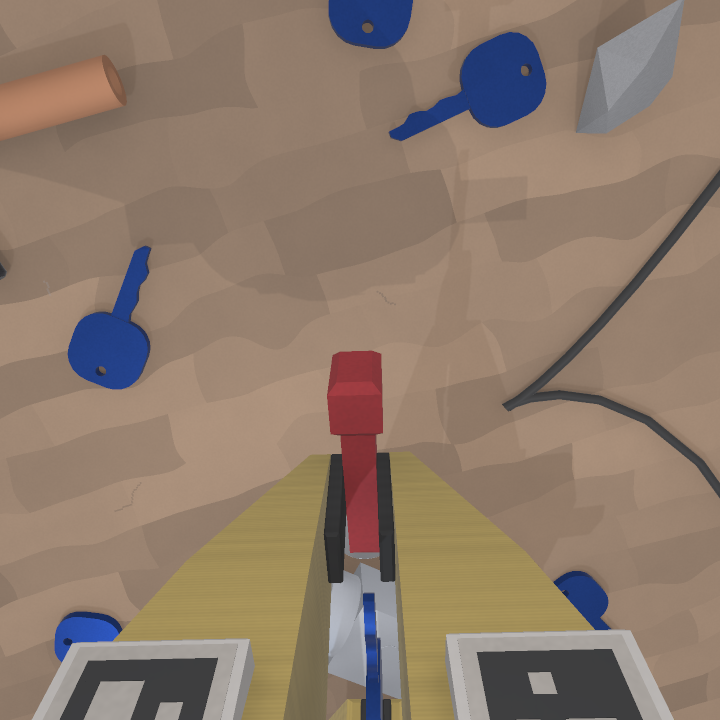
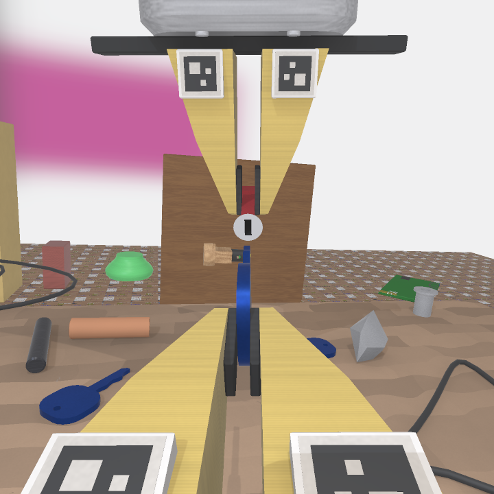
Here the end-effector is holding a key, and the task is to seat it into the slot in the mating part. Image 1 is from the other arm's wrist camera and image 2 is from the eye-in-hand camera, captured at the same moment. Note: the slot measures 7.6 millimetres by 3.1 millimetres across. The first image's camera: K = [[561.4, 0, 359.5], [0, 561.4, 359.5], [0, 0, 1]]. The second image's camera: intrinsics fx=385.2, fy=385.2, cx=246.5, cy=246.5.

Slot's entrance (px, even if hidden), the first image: (365,533)
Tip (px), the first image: (368,597)
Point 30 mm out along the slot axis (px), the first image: (370,623)
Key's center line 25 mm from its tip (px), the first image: (372,661)
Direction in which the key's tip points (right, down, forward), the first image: [-0.05, -0.86, -0.51]
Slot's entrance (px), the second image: (248,227)
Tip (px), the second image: (247,248)
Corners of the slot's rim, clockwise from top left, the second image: (244,219), (251,219), (251,235), (244,235)
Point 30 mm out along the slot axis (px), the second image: (247,259)
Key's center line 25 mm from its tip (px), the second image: (245,281)
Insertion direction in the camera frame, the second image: [0.02, -0.45, 0.90]
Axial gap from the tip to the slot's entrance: 20.5 mm
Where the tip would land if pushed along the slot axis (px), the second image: (247,227)
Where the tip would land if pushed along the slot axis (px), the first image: (364,533)

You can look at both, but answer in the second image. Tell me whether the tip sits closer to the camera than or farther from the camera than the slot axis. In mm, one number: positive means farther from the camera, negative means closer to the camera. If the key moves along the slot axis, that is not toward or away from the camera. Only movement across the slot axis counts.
0.0

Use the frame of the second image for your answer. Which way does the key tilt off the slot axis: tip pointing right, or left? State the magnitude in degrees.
0°

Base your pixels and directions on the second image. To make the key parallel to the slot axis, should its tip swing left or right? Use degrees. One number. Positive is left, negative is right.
0
